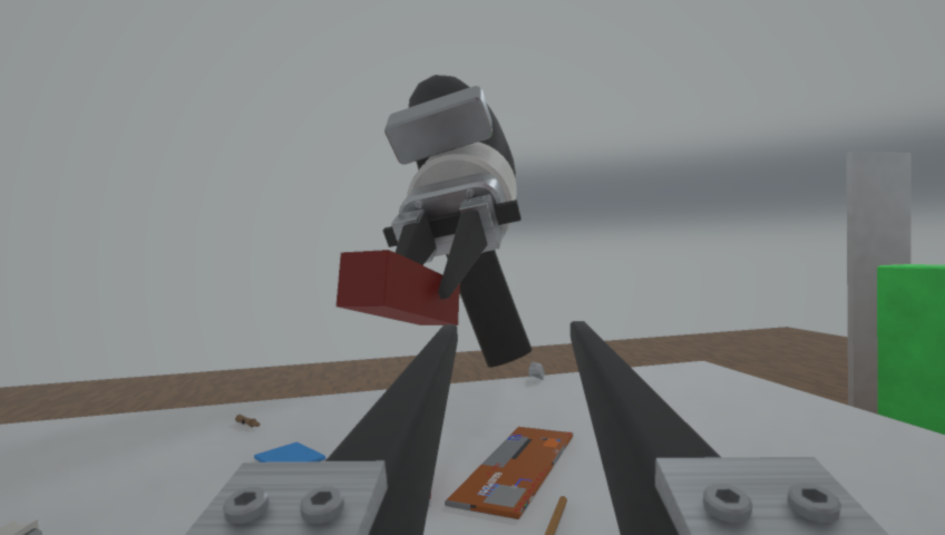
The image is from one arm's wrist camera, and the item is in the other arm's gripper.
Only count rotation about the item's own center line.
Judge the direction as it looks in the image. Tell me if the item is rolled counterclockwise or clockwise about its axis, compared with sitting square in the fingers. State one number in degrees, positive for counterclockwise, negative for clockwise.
-9.3

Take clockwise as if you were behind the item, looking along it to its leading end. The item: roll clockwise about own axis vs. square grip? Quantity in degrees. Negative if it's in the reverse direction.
-9.3

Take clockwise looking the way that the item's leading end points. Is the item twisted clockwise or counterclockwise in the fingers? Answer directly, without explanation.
counterclockwise

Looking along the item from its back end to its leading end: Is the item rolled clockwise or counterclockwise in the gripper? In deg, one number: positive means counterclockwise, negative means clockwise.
9.3
